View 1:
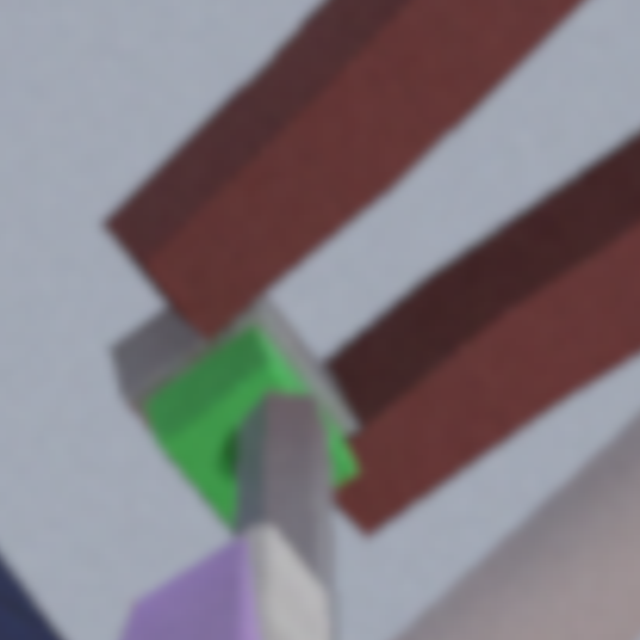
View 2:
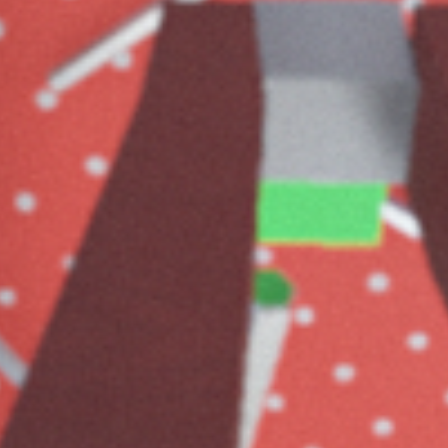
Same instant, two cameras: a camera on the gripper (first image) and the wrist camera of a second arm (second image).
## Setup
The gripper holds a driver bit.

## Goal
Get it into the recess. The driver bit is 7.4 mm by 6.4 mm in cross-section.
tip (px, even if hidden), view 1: (285, 425)
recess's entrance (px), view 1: (258, 459)
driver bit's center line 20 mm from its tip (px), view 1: (284, 527)
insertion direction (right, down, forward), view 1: [-0.16, -0.44, 0.88]
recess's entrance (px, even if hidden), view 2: (313, 208)
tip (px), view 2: (268, 287)
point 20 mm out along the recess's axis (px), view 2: (299, 331)
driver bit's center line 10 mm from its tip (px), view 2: (253, 339)
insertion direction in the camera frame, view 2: [0.01, -0.79, -0.61]
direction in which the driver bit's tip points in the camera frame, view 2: [0.12, -0.70, -0.70]
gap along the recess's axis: 8.1 mm
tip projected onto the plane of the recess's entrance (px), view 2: (272, 235)
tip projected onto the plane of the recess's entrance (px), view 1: (269, 388)
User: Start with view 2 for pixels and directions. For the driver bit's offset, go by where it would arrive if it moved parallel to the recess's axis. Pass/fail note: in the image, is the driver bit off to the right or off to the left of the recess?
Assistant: Off to the left
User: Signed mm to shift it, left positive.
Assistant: -4.2 mm
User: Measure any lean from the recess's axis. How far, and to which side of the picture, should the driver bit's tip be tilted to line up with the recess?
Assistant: 7° to the left
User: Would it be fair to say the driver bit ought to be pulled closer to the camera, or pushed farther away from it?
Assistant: pushed
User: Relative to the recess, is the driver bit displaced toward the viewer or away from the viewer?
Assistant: Toward the viewer
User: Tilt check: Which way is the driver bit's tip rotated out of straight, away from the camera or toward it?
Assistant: The tip is rotated 6° toward the camera.
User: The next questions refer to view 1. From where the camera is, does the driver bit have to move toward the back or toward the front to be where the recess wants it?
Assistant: back
